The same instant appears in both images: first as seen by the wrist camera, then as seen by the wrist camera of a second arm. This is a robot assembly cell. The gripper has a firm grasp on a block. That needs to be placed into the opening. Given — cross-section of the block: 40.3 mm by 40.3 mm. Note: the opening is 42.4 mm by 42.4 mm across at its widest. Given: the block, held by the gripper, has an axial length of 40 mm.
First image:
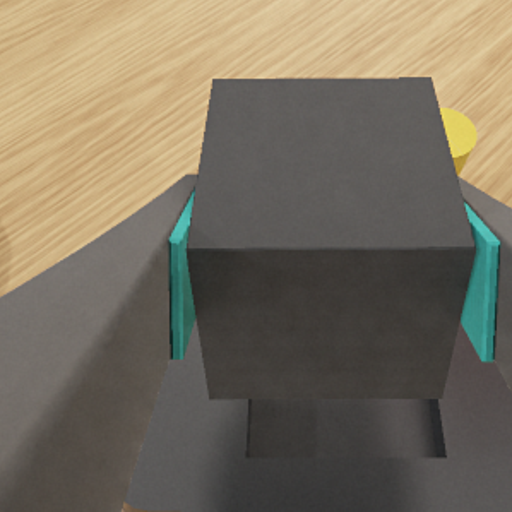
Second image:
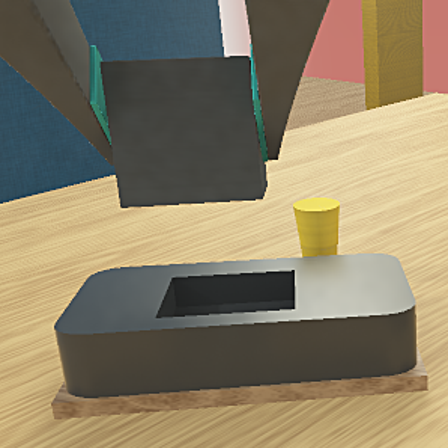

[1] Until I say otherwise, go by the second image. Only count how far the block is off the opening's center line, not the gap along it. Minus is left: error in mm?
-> -6 mm
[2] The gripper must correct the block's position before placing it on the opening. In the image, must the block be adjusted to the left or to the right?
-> To the right
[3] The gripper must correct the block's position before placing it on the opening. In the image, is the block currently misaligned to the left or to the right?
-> To the left
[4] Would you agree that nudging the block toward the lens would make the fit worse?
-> Yes
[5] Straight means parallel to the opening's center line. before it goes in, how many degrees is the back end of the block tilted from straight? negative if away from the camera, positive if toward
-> -6°
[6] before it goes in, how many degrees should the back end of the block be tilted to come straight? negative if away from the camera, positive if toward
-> +6°
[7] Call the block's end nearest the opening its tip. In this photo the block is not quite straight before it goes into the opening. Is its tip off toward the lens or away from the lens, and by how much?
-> Toward the lens, 6°
